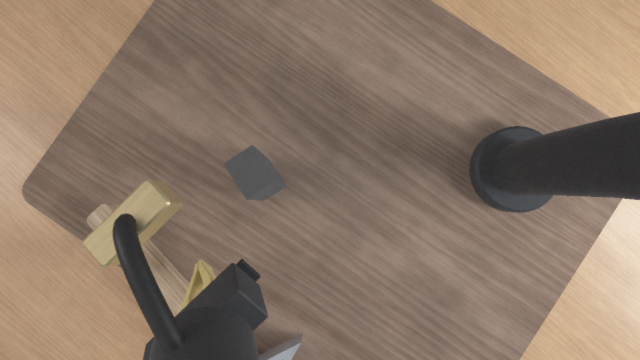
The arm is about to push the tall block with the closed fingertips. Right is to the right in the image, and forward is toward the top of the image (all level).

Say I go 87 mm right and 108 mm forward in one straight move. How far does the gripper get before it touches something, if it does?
About 79 mm
